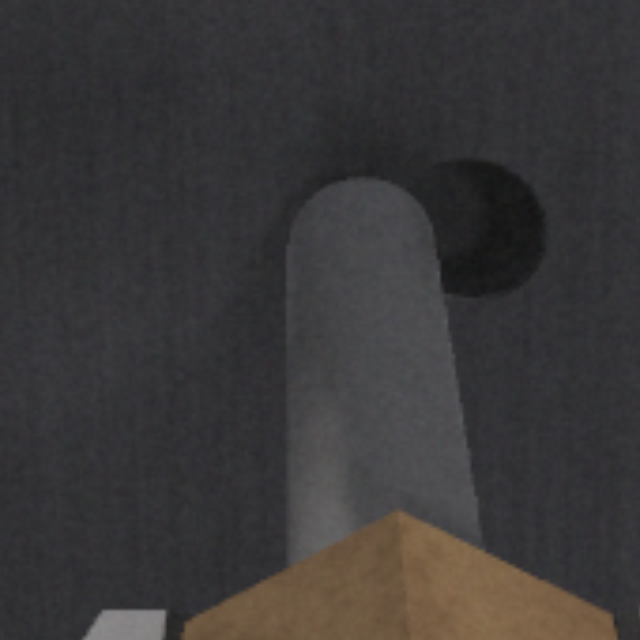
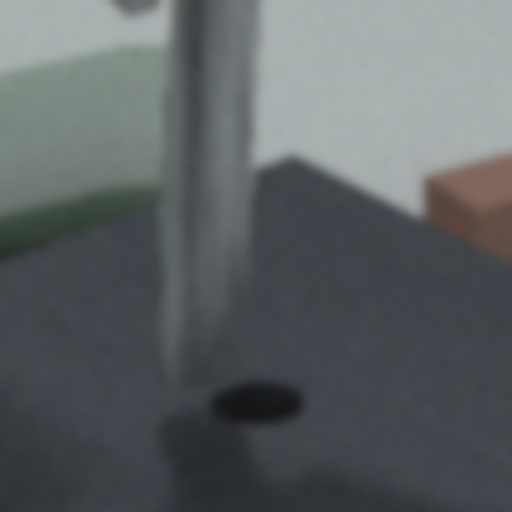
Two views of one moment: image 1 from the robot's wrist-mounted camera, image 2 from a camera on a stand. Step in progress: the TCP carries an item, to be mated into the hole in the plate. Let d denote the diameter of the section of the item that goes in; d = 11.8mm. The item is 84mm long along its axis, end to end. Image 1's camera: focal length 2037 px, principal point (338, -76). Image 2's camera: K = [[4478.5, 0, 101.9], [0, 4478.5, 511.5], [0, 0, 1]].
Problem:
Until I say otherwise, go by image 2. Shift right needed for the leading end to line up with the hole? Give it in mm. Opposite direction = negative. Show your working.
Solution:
Leading end at (197, 370), hole at (257, 402)
Gap along the axis ≈ 7.1 mm
Pushed straight in, it lands at (198, 417)
Its miss has a component of 59.6 px left
Scale that way ≈ 7.55 px/mm
Offset = 59.6 / 7.55 = 7.9 mm
Final answer: 7.9

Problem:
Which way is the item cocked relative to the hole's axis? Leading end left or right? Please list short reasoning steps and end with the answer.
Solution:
Leading end at (197, 370)
30 mm back along its center line: (207, 158)
If it were straight, that would be at (192, 164)
The difference has a component of 15.1 px right
At about 7.8 px/mm, that's 15.1 / 7.8 = 1.9 mm
Its rear end leans asin(1.9 / 30) = 4° that way, so its leading end points left
Final answer: left

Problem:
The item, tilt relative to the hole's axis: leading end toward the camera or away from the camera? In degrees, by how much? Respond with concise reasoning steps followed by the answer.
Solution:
If it were straight, the item would be seen about 62° from end-on
It's seen about 65° from end-on
Its rear end leans 65 - 62 = 3° away from the camera, so its leading end points toward the camera
Final answer: toward, 3 degrees

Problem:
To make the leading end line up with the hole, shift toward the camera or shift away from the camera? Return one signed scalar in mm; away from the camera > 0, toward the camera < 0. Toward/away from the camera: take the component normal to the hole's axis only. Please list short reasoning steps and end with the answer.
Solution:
Image 2: leading end at (197, 370), hole at (257, 402)
Image 1: leading end at (361, 245), hole at (469, 231)
Let g be the gap along the axis, d the offset away from image 2's camera, and s the offset to the right in image 2
s ≈ -7.9 mm
In image 2 it looks 4.3 mm out along the axis: 0.88 g + 0.48 d = 4.3
In image 1 it looks 1.2 mm out along the axis: 0.42 g - 0.71 d + 0.57 s = 1.2
Solving: g = 7.0 mm, d = -3.9 mm
Final answer: 3.9

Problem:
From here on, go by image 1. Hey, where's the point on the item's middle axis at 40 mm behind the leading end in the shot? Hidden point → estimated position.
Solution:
(382, 519)

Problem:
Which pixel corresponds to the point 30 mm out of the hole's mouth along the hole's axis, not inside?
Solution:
(467, 412)

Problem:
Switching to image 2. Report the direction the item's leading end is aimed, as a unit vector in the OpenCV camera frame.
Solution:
[-0.04, 0.89, 0.45]

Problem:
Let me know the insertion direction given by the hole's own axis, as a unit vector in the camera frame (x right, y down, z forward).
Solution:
[0.03, 0.87, 0.50]

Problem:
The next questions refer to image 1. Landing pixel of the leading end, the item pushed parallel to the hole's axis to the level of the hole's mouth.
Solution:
(366, 209)
